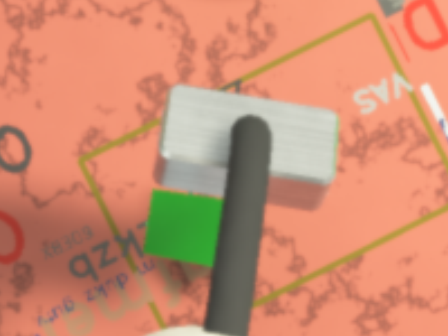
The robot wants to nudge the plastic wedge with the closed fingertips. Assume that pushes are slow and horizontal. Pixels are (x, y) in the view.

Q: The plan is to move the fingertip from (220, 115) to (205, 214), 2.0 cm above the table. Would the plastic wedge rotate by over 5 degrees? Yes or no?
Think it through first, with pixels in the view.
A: In the view, it goes mostly down.
The center of mass is at (202, 229).
The push's line passes through the center of mass.
Pushing down, through the center of mass, slides it with almost no turn.
Answer: No
